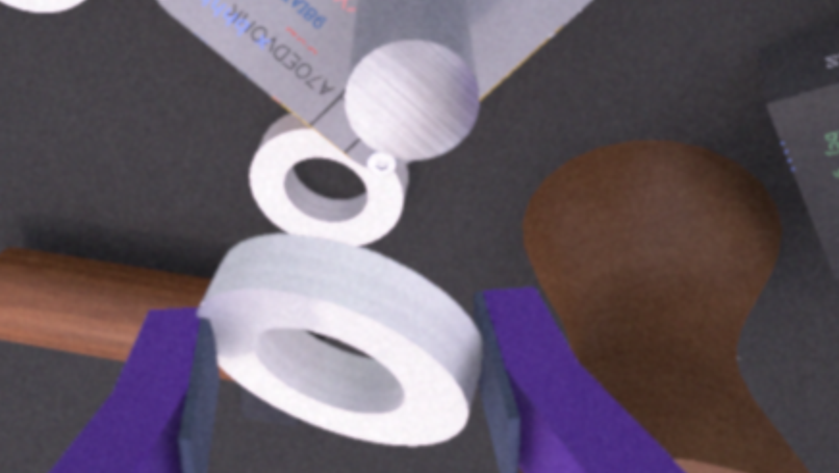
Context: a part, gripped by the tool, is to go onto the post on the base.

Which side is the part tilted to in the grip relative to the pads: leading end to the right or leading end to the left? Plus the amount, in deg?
23° right
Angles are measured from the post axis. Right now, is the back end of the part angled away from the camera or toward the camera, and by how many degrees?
Away from the camera, 22 degrees
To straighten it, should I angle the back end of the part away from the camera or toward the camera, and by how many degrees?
Toward the camera, 22 degrees
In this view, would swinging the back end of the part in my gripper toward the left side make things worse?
Yes
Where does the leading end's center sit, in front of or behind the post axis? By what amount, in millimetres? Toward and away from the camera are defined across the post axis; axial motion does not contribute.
20.4 mm behind
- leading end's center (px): (350, 318)
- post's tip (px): (412, 101)
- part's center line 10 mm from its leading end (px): (328, 372)
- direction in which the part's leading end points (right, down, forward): [0.32, -0.74, 0.58]
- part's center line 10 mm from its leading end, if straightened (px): (346, 360)
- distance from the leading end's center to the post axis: 22.3 mm
